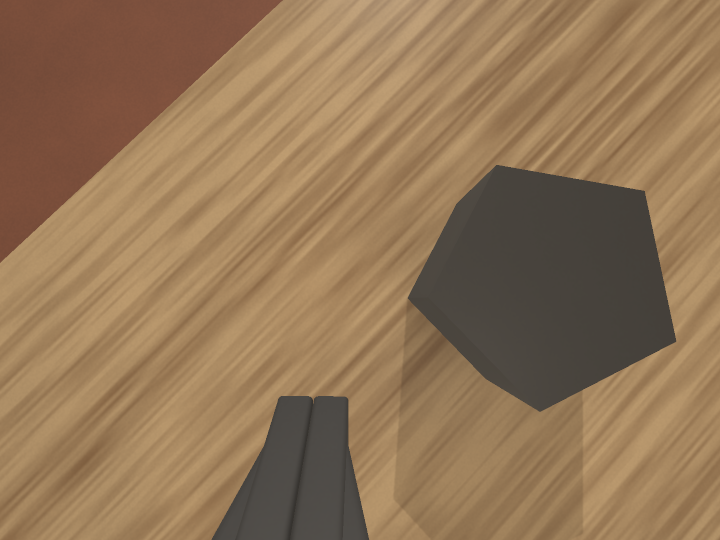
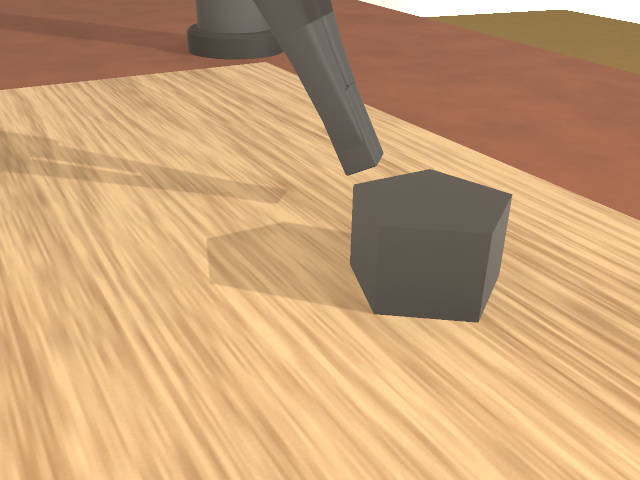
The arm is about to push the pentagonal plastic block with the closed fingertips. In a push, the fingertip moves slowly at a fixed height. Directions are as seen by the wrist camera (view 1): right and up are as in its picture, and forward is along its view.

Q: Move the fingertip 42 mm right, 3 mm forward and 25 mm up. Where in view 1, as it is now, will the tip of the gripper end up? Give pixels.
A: (484, 313)

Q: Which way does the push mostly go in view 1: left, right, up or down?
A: right

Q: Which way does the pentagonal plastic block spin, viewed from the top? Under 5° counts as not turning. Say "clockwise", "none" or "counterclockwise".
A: none
